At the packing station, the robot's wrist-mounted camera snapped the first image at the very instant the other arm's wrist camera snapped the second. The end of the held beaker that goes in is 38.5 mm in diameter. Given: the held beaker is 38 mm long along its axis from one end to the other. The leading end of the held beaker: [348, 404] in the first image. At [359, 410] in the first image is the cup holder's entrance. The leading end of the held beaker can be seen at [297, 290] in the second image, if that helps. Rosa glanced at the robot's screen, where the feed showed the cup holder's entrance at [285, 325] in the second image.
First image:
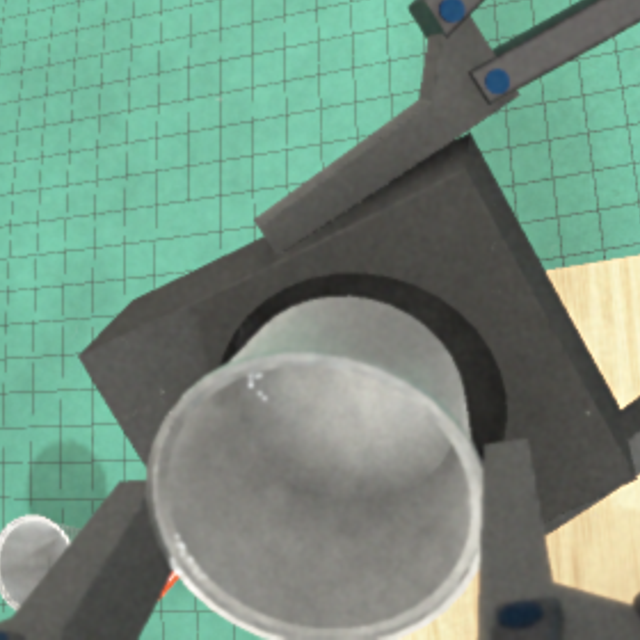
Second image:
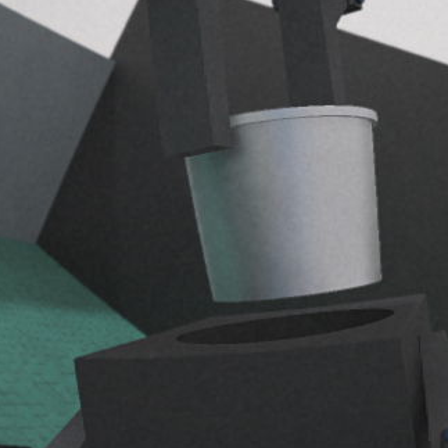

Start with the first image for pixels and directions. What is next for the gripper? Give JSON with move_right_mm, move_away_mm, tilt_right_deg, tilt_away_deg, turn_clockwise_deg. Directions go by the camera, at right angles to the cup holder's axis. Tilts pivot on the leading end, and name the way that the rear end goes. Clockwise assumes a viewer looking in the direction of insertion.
{"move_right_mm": 2.1, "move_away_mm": 4.2, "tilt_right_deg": 0, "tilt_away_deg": 0, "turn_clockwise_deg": 0}

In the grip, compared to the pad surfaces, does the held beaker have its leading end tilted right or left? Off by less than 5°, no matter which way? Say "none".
none
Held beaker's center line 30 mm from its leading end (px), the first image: [322, 485]
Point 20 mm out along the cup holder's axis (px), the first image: [345, 460]
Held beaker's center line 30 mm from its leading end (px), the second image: [280, 162]
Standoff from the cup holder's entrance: 8.1 mm
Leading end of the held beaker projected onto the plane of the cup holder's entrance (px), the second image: [302, 324]
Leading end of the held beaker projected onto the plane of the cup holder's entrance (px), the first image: [354, 386]

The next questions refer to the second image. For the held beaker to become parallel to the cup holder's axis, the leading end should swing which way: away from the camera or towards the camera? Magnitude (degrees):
0°

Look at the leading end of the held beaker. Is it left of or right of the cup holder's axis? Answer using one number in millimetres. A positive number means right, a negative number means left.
3.9

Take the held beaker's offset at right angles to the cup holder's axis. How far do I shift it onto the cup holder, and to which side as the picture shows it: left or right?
3.9 mm to the left

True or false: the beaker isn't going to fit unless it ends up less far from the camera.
False

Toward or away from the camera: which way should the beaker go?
Away from the camera
